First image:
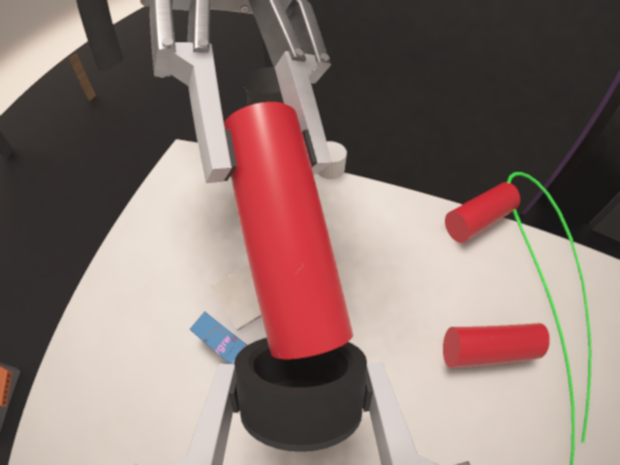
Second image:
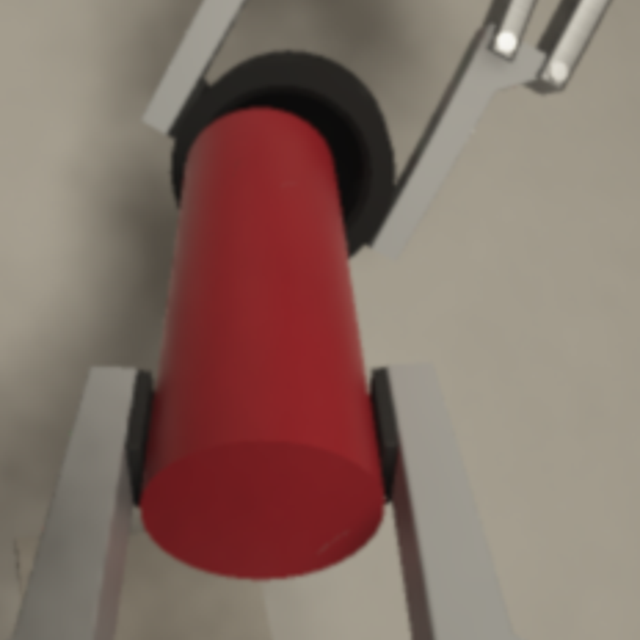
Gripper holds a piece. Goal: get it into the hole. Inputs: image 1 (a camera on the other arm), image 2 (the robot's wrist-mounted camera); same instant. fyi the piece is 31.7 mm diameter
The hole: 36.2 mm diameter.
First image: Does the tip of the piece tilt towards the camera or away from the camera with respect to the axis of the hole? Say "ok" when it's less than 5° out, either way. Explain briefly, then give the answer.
If it were straight, the piece would be seen about 64° from end-on
It's seen about 76° from end-on
Its tail end leans 76 - 64 = 12° away from the camera, so its tip points towards the camera
Final answer: Towards

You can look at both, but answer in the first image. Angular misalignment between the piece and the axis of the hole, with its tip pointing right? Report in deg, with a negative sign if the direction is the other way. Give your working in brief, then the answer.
Tip at (312,343)
50 mm back along its center line: (281,215)
If it were straight, that would be at (312,209)
The difference has a component of 31.8 px left
At about 2.76 px/mm, that's 31.8 / 2.76 = 11.5 mm
Its tail end leans asin(11.5 / 50) = 13° that way, so its tip points right
Final answer: 13
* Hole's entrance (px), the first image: (300,359)
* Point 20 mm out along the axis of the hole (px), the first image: (300,310)
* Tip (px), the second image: (259,174)
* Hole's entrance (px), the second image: (282,173)
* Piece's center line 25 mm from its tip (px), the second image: (260,241)
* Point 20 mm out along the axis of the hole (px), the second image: (275,196)
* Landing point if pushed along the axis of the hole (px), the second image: (262,168)
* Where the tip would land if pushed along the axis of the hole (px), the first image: (312,357)

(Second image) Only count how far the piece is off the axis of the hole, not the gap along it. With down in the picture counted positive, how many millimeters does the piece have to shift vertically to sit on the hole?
1.0 mm

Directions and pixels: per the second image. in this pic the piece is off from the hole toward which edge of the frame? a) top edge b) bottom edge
a
